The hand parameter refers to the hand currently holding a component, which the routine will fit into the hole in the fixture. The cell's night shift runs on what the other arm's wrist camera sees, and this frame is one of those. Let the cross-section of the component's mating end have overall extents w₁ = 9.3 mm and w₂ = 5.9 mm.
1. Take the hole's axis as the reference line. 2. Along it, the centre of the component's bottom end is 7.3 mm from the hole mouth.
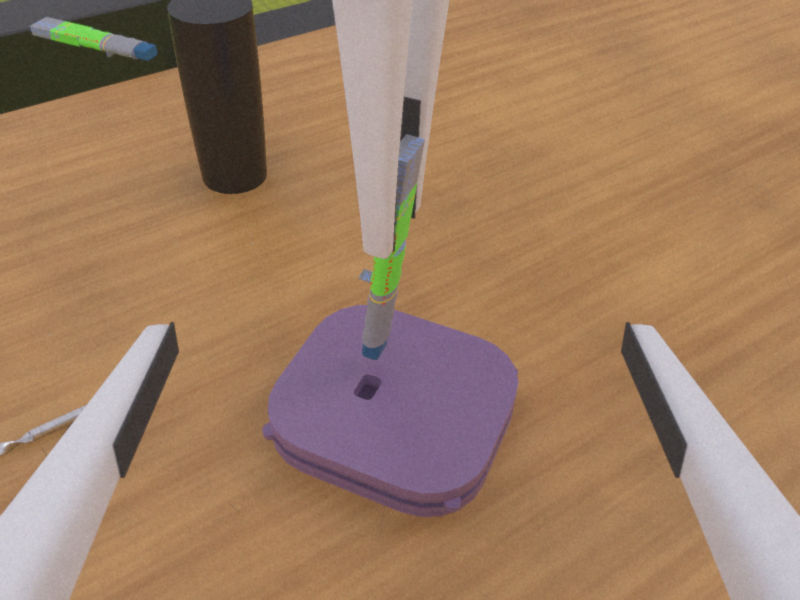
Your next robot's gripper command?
Tilt the component's tail end 6° left, pivoting on its tip. Twist it 2° clockwise, as seen from its tail end. Shift the component 2.0 mm left and 9.4 mm closer to the camera. Then slide it straight in.
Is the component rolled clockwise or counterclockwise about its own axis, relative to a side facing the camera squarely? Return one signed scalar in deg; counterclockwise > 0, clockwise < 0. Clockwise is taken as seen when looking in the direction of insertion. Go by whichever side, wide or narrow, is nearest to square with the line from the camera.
-16
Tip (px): (374, 349)
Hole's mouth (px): (367, 386)
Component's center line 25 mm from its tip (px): (383, 291)
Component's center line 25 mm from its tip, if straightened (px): (374, 293)
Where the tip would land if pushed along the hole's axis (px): (374, 364)
